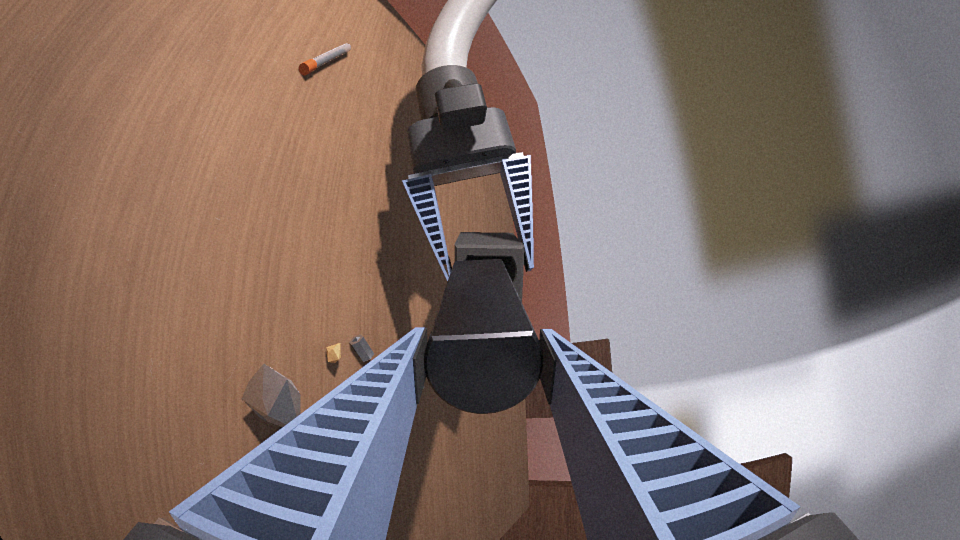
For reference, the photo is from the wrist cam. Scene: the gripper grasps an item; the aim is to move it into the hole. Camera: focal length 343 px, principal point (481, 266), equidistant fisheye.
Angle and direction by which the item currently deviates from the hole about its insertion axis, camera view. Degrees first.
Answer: 3.7° counterclockwise
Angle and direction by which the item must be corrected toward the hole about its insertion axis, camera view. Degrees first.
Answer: 3.7° clockwise
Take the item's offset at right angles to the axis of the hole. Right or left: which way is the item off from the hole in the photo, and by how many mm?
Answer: Left, 8.4 mm
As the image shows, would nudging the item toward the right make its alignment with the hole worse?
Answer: No
